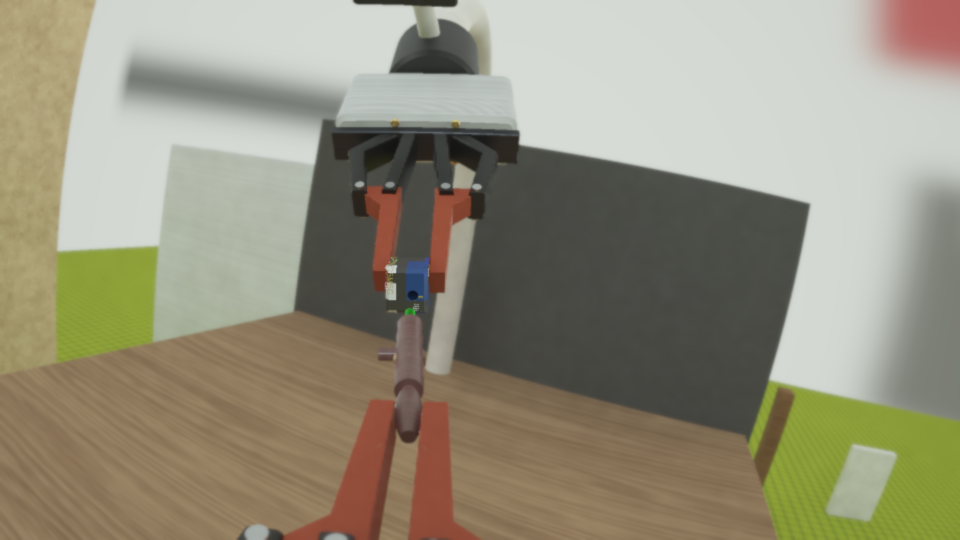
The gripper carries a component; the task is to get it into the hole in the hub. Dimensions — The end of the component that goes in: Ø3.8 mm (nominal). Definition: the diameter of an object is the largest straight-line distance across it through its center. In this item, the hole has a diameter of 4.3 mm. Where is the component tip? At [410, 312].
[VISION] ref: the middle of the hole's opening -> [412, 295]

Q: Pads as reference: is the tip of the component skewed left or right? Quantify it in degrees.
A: 4.5° left

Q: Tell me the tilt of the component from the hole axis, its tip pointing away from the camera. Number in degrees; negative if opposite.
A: 1.1

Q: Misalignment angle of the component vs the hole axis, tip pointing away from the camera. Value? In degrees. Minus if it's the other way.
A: 1.1

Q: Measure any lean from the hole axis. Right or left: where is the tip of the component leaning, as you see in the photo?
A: left

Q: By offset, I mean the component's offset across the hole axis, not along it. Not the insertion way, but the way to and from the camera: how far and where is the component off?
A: 1.7 mm too far from the camera

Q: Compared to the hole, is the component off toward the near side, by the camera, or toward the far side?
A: Toward the far side, 1.7 mm.
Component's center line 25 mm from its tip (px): [409, 341]
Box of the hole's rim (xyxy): [407, 290, 418, 300]
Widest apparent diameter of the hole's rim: 11 px
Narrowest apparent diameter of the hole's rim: 10 px
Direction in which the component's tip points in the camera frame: [-0.09, -0.31, 0.95]
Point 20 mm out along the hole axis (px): [408, 315]
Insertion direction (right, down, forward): [-0.01, -0.31, 0.95]
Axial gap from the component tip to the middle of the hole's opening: 13.1 mm
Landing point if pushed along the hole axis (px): [413, 299]
